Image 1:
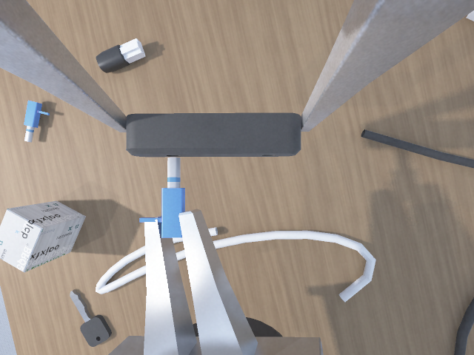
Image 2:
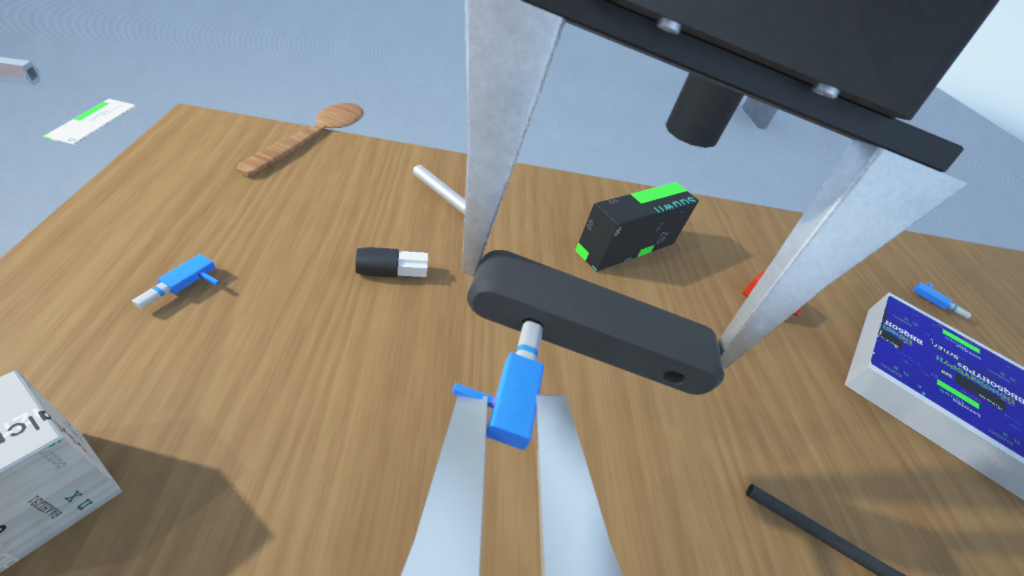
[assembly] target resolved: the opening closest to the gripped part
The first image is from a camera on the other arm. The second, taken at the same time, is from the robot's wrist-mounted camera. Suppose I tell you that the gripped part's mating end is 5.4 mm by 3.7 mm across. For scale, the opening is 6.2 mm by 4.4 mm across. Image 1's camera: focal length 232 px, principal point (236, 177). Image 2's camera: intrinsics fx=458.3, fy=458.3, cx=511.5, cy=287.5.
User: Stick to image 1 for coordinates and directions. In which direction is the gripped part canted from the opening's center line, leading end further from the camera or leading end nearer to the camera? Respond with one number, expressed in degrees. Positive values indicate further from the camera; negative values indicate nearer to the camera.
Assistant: 0

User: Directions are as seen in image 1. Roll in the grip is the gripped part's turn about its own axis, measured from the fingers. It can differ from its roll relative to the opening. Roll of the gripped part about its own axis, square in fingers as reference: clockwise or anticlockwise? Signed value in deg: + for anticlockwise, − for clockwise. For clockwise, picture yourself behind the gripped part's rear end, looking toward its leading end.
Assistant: -18

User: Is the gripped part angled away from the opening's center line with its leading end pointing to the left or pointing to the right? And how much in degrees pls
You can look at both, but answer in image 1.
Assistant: 0°

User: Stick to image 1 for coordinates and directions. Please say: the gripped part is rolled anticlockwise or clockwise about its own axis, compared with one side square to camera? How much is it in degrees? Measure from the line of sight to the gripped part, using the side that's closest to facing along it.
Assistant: Can't tell exactly from this view: probably between 7° anticlockwise and 43° anticlockwise. A closer look or another angle would help.

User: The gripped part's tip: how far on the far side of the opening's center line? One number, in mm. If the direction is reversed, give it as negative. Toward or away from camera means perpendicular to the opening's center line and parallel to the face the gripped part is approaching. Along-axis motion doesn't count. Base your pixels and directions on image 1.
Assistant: -0.4
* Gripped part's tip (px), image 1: (174, 157)
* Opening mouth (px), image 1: (173, 155)
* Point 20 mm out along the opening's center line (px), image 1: (173, 202)
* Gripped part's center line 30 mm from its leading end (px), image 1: (173, 227)
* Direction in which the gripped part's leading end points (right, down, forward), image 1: [0.00, -1.00, 0.03]
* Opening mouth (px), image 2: (532, 325)
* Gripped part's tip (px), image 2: (533, 327)
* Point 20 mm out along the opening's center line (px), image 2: (519, 384)
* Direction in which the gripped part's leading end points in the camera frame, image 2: [0.19, -0.62, 0.76]
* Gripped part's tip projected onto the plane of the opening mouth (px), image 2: (533, 325)
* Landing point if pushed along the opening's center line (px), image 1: (174, 155)
